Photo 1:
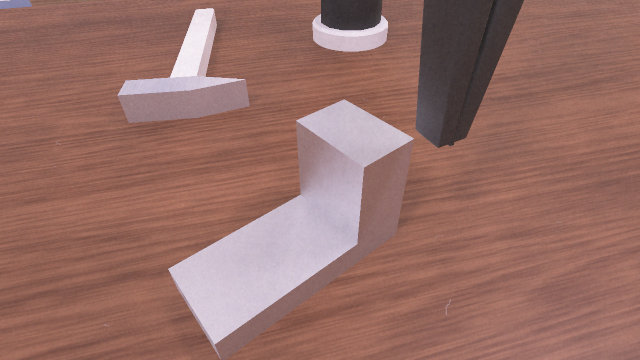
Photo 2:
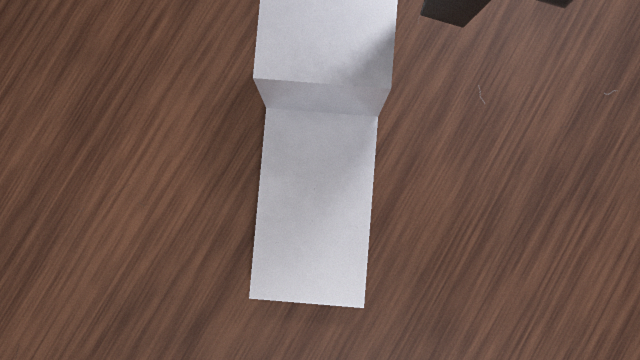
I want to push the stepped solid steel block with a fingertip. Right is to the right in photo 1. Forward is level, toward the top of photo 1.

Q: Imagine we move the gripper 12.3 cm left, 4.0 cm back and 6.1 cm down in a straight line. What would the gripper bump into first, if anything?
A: The stepped solid steel block
